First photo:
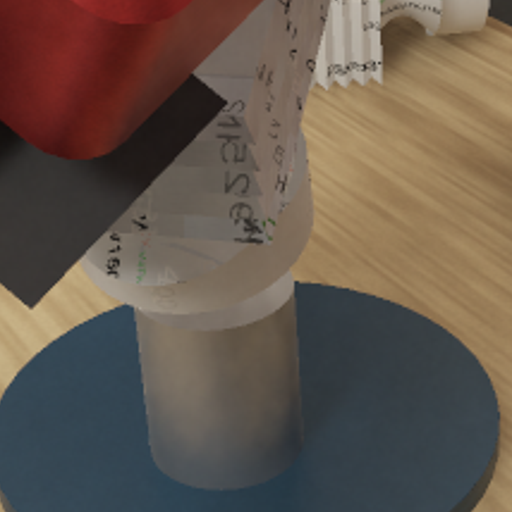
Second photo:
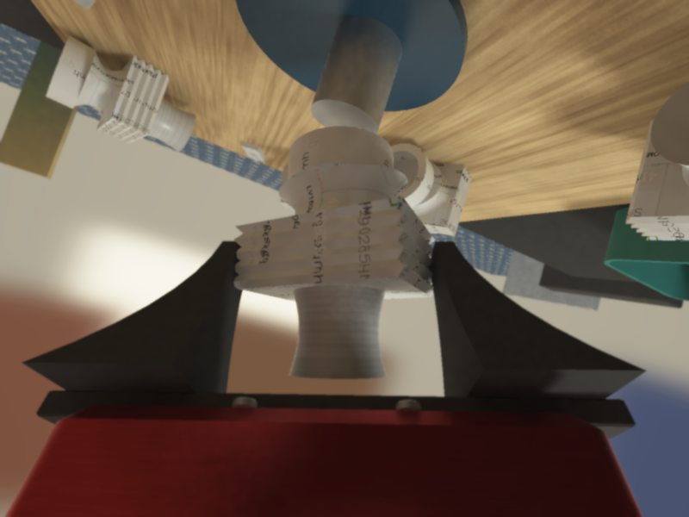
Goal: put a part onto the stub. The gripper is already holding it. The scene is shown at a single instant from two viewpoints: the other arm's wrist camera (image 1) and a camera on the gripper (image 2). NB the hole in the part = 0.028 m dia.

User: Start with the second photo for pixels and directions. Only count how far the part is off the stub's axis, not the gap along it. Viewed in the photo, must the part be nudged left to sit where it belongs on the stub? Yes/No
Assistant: Yes

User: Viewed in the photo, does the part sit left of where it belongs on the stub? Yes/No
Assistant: No

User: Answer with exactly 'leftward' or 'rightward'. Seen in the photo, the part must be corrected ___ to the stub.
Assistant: leftward

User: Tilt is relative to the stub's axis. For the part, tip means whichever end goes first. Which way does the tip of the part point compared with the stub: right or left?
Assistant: Left

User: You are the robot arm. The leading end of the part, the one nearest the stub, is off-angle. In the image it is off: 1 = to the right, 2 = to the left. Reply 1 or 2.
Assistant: 2

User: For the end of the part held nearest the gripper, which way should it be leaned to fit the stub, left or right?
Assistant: left

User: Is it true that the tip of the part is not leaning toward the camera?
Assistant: Yes
